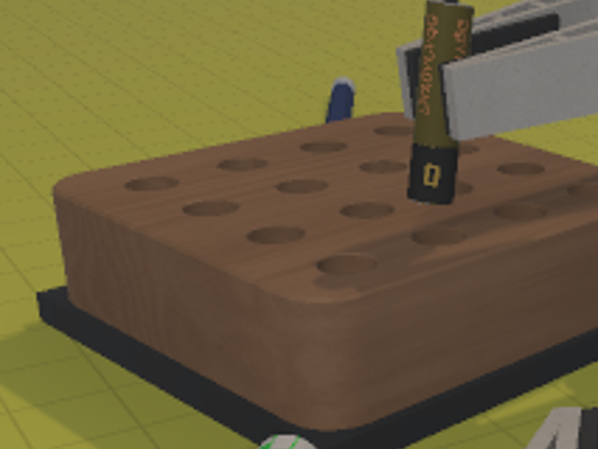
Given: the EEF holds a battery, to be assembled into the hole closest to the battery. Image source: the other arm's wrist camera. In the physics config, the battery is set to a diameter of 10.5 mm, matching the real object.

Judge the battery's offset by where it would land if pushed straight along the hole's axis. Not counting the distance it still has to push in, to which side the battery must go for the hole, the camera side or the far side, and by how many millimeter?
To the far side, 3 mm.
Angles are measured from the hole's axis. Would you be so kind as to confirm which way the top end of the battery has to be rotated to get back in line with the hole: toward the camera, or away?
Toward
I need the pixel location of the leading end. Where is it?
[430, 200]
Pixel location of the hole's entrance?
[439, 235]
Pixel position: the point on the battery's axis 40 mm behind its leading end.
[448, 21]
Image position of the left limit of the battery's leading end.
[407, 198]
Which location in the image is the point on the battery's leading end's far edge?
[429, 197]
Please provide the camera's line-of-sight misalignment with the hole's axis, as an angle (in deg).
70.4°
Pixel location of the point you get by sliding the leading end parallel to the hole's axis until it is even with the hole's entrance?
[431, 240]
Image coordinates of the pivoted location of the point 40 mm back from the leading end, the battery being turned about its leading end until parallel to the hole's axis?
[424, 22]
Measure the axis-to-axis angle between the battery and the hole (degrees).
10.7°
